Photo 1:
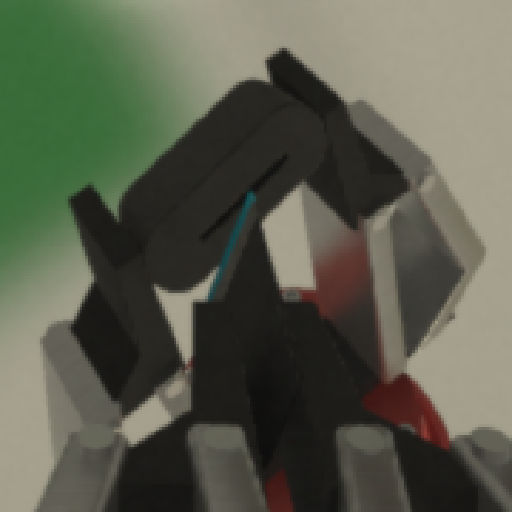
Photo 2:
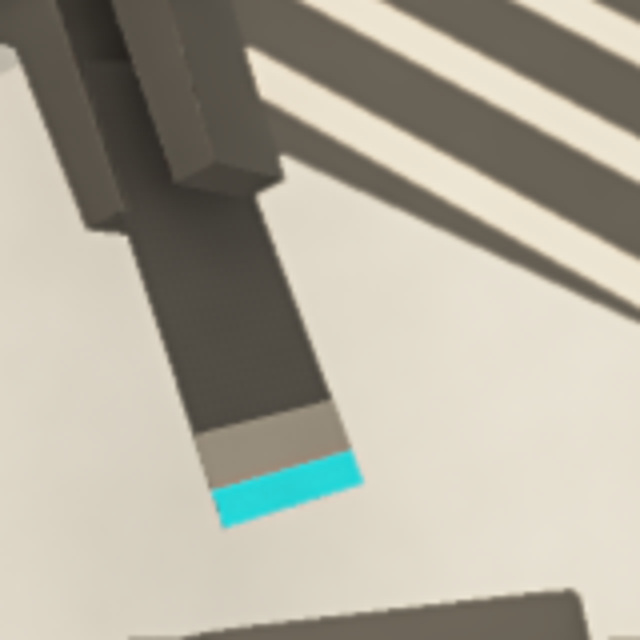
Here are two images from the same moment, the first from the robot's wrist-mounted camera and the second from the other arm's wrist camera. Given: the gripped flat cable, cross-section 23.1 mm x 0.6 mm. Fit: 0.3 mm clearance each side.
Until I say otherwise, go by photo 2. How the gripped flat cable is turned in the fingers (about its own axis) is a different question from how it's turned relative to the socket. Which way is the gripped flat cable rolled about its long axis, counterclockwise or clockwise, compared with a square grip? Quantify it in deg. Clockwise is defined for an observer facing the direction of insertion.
22° clockwise
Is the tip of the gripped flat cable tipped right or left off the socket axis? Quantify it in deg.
13° right
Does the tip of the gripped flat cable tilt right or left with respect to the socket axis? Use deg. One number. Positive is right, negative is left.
+13
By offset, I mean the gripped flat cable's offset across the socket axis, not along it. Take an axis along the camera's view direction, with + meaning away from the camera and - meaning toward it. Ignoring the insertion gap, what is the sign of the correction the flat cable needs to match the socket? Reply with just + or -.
+
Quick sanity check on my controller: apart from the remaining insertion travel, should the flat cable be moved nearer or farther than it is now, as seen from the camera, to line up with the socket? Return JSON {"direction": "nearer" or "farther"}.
{"direction": "farther"}
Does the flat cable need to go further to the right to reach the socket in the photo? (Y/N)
Y
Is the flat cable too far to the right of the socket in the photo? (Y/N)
N
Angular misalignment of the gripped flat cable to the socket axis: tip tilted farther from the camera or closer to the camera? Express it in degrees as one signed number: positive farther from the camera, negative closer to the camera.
+3
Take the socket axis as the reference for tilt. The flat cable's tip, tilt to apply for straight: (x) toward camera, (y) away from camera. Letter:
x
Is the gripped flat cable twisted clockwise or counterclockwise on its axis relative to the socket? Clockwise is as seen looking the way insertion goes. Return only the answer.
counterclockwise
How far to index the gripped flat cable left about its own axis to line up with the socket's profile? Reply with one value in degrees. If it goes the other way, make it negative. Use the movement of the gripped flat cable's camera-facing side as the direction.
+28
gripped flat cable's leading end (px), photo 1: [228, 248]
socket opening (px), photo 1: [245, 197]
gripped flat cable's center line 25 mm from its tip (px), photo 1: [244, 323]
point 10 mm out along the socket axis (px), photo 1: [260, 212]
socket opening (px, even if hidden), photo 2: [392, 612]
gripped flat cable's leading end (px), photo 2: [297, 505]
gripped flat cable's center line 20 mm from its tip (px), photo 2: [236, 333]
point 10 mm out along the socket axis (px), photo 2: [376, 513]
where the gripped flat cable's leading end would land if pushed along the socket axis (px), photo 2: [313, 621]
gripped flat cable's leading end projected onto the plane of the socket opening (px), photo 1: [211, 228]
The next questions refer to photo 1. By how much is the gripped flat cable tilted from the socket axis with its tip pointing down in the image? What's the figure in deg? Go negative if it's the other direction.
-8
